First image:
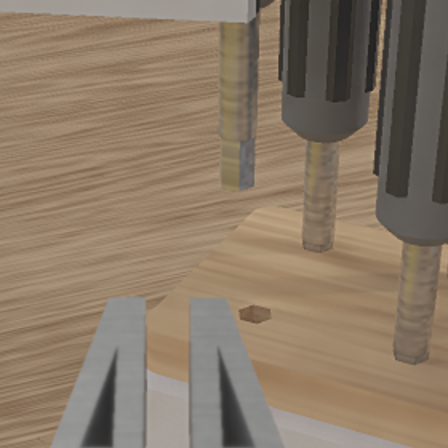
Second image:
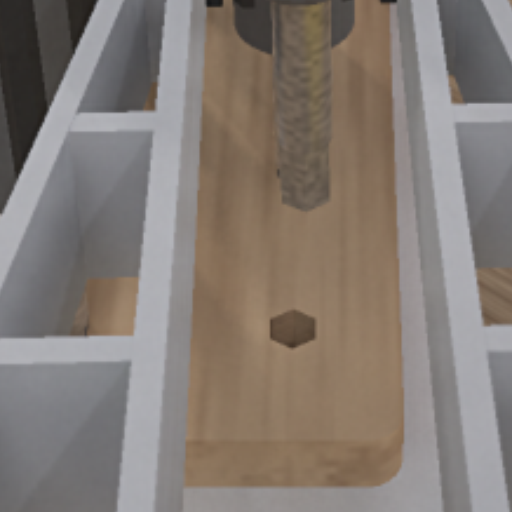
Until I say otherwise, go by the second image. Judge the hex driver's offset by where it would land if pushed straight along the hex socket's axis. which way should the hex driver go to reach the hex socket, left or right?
left
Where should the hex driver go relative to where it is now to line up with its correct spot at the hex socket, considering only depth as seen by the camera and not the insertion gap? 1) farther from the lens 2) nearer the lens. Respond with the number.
1
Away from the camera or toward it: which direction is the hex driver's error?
Toward the camera.
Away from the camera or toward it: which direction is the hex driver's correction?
Away from the camera.
